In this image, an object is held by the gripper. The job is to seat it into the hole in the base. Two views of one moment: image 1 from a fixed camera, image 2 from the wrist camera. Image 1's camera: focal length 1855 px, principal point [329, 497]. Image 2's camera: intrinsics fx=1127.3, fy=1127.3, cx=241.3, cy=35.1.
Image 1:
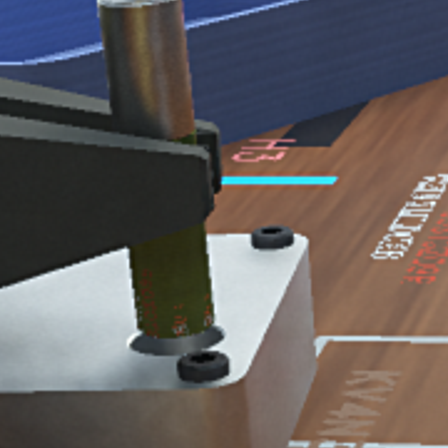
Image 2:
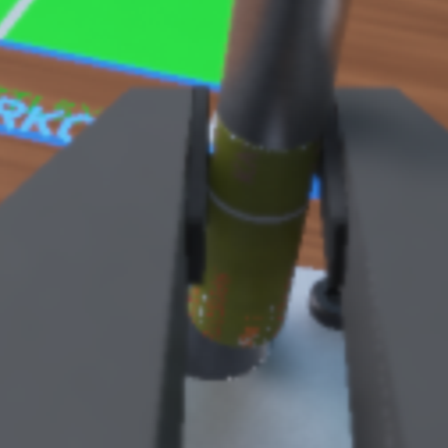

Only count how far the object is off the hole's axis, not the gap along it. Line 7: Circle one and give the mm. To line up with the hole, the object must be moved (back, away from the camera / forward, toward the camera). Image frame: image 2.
Forward, toward the camera, 0.7 mm
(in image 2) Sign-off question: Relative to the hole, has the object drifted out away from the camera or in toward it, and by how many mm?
Out away from the camera, 0.7 mm
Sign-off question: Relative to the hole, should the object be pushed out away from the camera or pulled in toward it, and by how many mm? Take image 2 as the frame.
In toward the camera, 0.7 mm
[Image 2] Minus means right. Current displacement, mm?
-2.5 mm
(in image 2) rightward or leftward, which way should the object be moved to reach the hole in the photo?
leftward
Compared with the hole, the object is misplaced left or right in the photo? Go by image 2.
Right
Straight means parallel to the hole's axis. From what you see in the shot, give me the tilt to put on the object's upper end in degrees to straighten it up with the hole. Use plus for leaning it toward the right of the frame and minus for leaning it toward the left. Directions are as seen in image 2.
-2.1°
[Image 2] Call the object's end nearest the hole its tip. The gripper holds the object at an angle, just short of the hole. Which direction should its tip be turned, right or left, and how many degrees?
Right, 2.1 degrees
